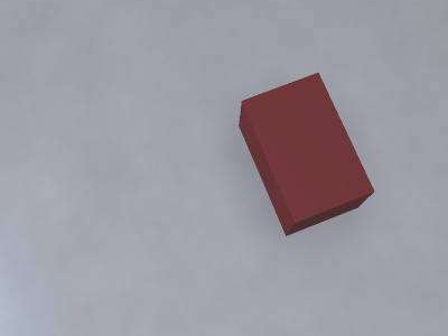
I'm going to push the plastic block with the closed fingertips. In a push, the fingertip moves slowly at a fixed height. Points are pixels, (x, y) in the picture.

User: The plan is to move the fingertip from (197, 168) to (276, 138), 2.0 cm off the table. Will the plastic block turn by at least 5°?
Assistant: Yes
